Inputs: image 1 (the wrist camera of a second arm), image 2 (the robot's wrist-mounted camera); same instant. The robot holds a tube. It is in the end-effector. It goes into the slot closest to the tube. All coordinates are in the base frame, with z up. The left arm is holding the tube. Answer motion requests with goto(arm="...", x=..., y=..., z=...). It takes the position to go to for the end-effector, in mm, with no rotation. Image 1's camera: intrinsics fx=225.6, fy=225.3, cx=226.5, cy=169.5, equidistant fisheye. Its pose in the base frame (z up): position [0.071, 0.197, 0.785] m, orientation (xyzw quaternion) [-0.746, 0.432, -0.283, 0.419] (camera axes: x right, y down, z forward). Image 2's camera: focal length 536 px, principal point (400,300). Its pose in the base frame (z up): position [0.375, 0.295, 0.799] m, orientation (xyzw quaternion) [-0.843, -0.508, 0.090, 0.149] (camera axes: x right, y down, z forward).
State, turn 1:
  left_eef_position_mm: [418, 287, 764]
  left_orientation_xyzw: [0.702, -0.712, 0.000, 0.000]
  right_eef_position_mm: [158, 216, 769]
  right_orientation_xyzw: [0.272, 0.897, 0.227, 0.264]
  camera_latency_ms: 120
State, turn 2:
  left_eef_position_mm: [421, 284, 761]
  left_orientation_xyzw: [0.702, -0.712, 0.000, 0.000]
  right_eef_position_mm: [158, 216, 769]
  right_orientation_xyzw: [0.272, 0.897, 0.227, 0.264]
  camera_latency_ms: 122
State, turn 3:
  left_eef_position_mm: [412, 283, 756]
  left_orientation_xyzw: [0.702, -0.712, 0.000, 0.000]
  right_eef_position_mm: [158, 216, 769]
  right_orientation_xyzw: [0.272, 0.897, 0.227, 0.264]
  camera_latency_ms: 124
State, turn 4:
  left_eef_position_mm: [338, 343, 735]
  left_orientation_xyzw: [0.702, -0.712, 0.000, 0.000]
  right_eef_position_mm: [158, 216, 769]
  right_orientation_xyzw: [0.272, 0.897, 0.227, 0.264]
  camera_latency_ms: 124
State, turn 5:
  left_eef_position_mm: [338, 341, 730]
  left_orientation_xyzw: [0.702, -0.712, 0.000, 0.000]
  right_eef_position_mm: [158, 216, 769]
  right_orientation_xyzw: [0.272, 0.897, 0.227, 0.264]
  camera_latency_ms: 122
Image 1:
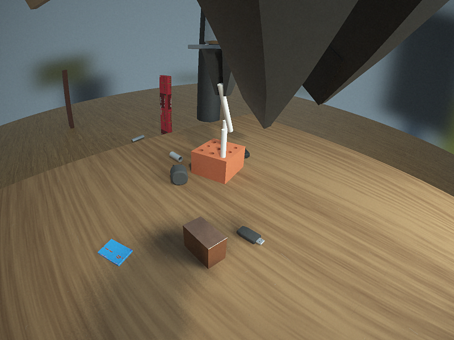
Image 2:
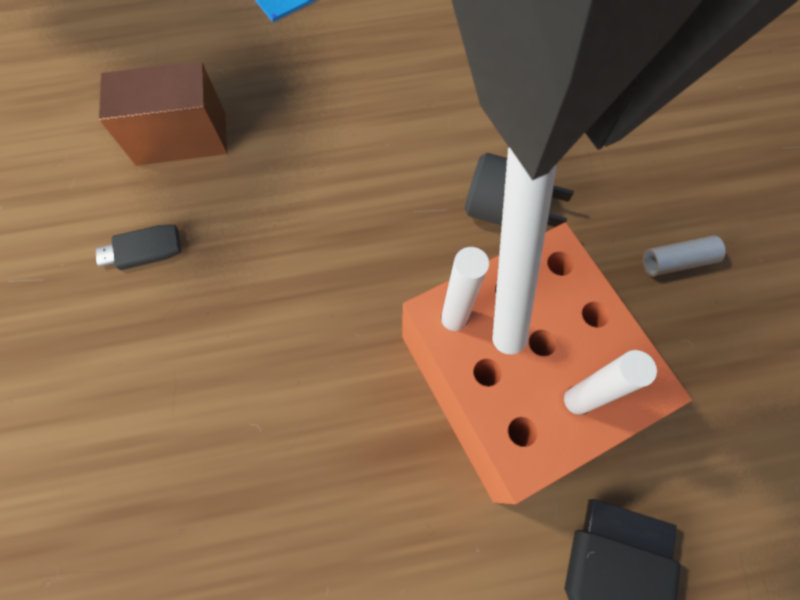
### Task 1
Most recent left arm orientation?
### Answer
[0.702, -0.712, 0.000, 0.000]
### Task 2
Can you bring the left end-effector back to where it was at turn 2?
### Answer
goto(arm="left", x=421, y=284, z=761)
